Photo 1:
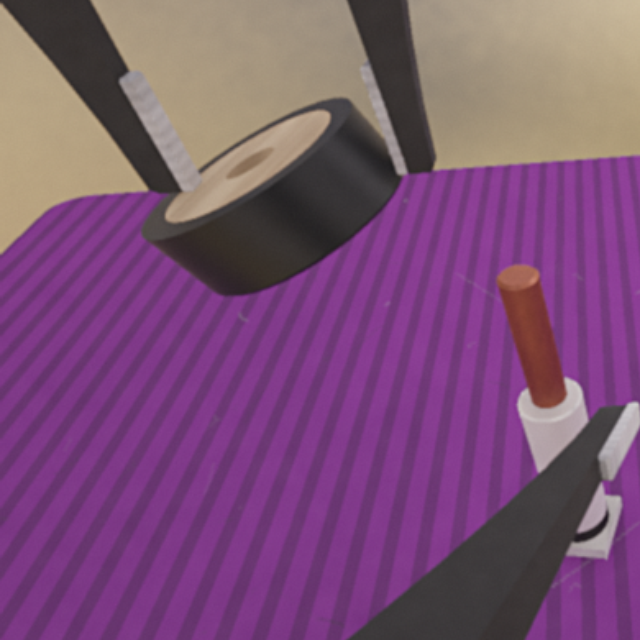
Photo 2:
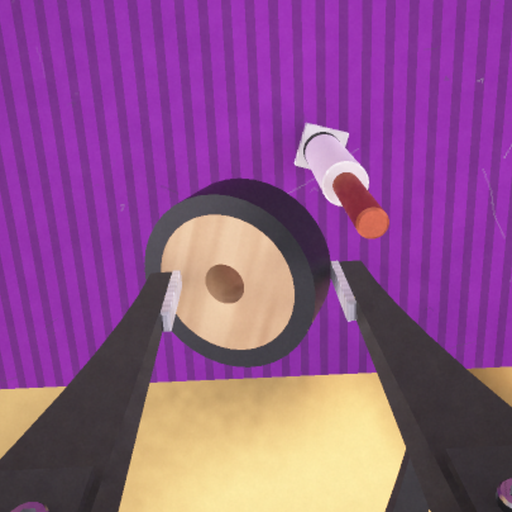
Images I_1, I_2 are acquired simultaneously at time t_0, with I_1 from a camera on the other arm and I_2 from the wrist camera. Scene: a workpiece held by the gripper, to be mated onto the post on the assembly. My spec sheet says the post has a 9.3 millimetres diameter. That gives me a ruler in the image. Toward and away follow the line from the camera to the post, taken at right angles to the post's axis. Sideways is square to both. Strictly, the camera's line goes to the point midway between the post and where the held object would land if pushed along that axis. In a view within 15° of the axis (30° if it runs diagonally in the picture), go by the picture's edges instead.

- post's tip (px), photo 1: (517, 274)
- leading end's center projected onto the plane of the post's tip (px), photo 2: (247, 233)
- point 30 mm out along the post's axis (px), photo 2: (404, 269)
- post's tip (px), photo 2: (373, 224)
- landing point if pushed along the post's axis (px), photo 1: (348, 294)
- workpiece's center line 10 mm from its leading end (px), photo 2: (232, 275)
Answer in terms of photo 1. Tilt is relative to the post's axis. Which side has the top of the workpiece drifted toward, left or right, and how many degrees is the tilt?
Left, 21.2°
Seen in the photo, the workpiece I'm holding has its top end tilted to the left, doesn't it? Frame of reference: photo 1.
Yes
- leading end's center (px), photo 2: (248, 259)
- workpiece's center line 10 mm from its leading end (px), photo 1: (271, 182)
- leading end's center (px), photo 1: (313, 222)
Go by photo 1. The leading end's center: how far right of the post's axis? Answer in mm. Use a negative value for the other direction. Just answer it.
-32.9
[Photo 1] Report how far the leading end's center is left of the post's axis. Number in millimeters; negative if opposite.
32.9
